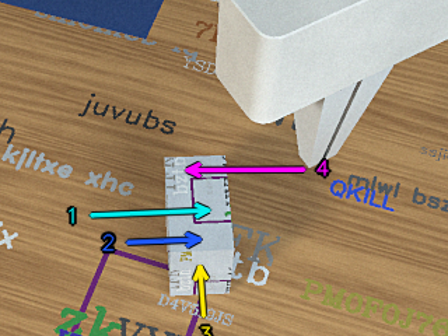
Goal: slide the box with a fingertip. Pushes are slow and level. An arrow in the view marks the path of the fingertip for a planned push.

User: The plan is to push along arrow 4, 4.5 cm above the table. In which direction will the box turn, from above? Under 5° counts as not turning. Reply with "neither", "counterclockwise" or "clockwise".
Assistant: counterclockwise

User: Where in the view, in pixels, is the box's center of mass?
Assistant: (197, 226)

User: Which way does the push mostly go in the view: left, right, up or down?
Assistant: left

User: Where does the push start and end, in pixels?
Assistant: From (303, 169) to (187, 170)
